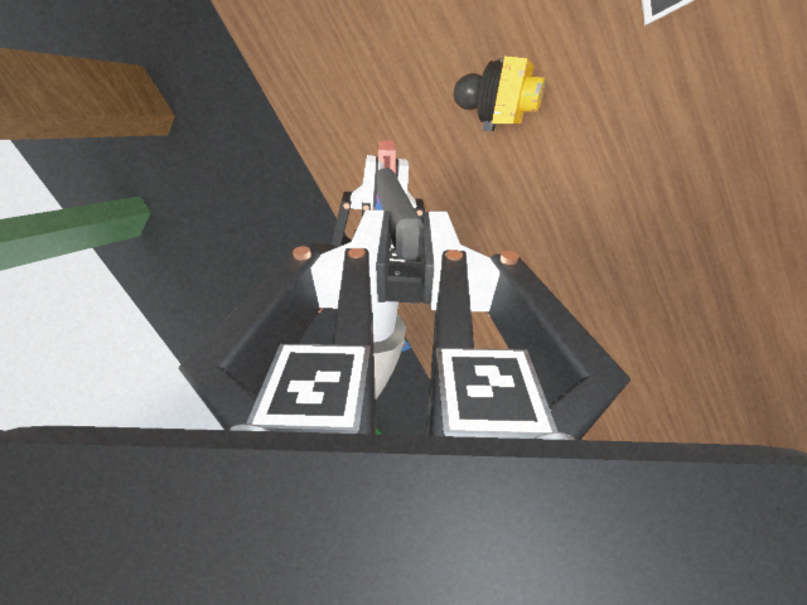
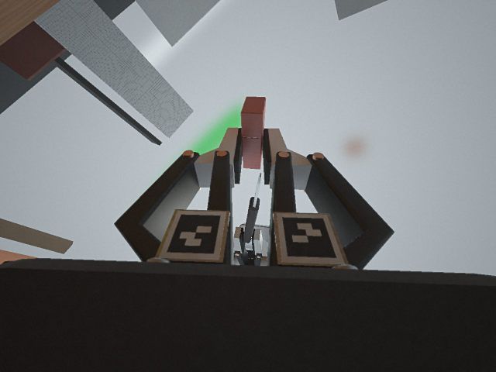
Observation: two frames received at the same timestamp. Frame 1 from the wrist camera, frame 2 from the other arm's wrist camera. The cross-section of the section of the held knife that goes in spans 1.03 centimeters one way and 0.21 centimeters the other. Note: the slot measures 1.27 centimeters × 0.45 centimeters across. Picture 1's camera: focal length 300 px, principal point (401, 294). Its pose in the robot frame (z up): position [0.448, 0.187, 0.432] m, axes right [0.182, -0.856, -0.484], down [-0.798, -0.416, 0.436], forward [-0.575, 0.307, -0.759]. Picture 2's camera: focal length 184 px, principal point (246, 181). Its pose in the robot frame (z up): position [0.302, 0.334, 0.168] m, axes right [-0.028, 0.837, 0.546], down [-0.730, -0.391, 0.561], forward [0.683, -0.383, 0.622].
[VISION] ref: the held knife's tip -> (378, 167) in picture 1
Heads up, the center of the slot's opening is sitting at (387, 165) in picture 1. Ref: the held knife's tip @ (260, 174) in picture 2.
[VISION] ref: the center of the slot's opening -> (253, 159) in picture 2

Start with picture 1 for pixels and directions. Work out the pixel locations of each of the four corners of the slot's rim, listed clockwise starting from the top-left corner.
(383, 155), (390, 155), (390, 175), (383, 175)
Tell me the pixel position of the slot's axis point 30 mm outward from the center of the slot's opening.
(387, 177)
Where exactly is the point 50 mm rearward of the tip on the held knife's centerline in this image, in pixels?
(388, 189)
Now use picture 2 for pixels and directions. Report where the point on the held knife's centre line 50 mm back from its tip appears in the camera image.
(253, 210)
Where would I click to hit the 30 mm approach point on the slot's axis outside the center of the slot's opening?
(253, 188)
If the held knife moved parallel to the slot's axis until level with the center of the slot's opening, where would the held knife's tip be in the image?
(261, 156)
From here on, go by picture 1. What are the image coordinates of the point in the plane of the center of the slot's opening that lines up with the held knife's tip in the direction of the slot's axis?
(379, 160)
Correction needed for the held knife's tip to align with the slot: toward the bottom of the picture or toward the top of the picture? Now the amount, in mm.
down, 3 mm
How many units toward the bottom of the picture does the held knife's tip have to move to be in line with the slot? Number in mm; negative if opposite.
3
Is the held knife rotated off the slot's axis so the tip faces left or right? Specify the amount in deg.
left, 6°
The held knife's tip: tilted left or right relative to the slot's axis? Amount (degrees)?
left, 6°
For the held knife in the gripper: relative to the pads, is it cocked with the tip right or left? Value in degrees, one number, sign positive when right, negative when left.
-10
